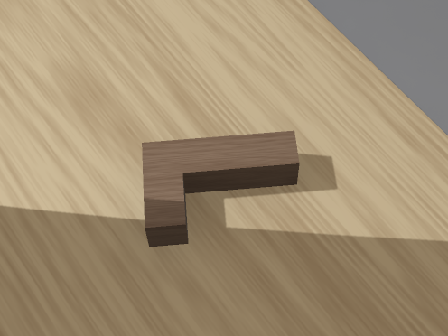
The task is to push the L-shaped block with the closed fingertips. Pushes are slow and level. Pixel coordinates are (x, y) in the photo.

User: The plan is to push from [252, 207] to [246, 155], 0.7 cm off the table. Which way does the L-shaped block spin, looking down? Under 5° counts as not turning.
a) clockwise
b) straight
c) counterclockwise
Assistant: c
